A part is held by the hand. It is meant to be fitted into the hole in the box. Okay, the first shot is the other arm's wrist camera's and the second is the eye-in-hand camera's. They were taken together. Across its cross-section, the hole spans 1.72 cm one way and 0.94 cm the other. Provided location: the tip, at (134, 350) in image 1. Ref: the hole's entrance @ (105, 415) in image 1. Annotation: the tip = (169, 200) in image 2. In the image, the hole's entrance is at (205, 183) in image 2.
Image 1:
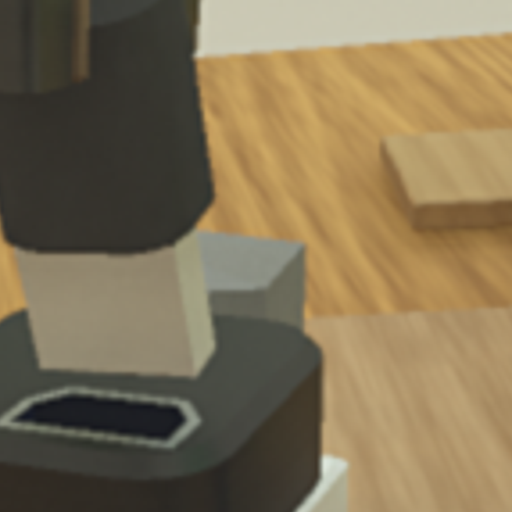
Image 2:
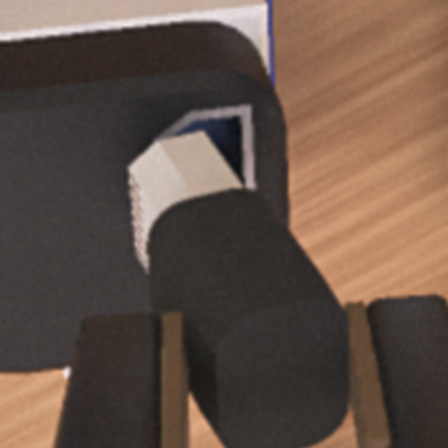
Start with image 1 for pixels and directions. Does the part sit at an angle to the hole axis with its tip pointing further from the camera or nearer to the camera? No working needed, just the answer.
Further

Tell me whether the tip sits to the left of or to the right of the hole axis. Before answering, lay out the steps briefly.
Tip at (134, 350), hole at (105, 415)
Gap along the axis ≈ 5.2 mm
Pushed straight in, it lands at (135, 398)
Its miss has a component of 31.0 px to the right
Scale that way ≈ 9.92 px/mm
Offset = 31.0 / 9.92 = 3.1 mm
Answer: Right

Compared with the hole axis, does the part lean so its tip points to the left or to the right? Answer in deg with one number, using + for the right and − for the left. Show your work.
Tip at (134, 350)
20 mm back along its center line: (99, 166)
If it were straight, that would be at (126, 151)
The difference has a component of 28.0 px to the left
At about 10.58 px/mm, that's 28.0 / 10.58 = 2.6 mm
Its back end leans asin(2.6 / 20) = 7° that way, so its tip points to the right
Answer: 7

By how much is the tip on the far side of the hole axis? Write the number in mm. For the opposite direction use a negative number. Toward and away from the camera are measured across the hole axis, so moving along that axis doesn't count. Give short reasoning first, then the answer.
Image 1: tip at (134, 350), hole at (105, 415)
Image 2: tip at (169, 200), hole at (205, 183)
Let g be the gap along the axis, d the offset away from image 1's camera, and s the offset to the right in image 1
s ≈ 3.1 mm
In image 1 it looks 6.3 mm out along the axis: 0.93 g + 0.37 d = 6.3
In image 2 it looks -4.6 mm across the axis (right is positive): -0.97 d - 0.25 s = -4.6
Solving: g = 5.2 mm, d = 3.9 mm
Answer: 3.9
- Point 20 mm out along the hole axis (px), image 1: (96, 218)
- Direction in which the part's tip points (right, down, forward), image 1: [0.21, 0.78, 0.59]
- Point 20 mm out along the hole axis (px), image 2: (230, 270)
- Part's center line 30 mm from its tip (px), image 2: (262, 346)
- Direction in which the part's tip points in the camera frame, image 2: [-0.31, -0.52, 0.80]
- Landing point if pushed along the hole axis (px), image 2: (164, 179)
